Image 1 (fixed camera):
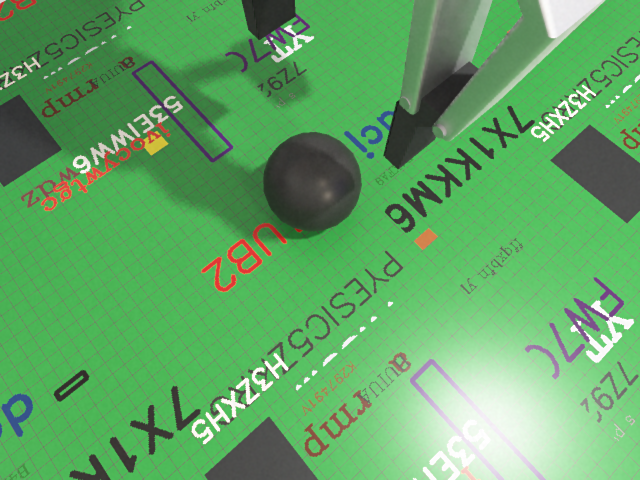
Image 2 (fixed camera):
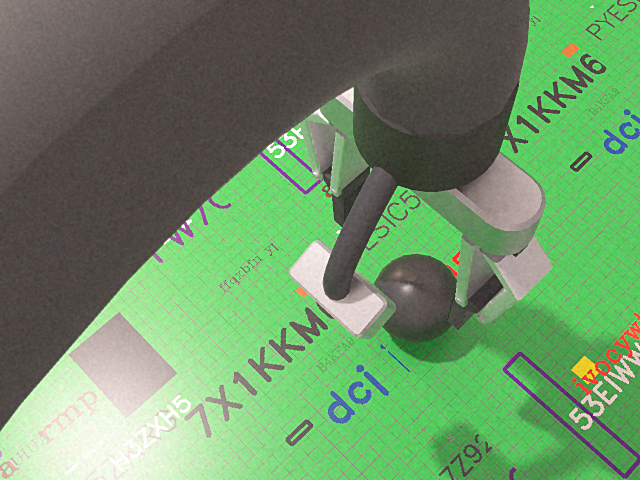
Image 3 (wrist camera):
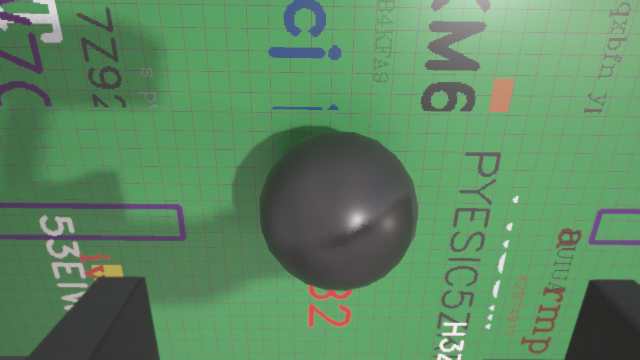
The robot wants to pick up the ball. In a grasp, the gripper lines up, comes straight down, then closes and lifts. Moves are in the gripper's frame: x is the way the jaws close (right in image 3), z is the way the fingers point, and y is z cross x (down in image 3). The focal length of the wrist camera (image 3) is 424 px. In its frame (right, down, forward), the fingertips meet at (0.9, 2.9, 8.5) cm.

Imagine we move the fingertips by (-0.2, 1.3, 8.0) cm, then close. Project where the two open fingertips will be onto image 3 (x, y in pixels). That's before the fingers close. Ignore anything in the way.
(228, 203) and (446, 205)

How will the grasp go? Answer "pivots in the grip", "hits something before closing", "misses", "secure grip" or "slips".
secure grip

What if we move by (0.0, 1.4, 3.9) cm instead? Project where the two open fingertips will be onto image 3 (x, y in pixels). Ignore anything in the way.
(207, 269) and (489, 271)

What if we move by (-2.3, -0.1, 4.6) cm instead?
(130, 210) and (411, 213)

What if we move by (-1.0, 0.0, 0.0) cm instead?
(103, 323) and (524, 325)

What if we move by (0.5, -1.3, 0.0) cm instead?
(172, 268) and (619, 271)
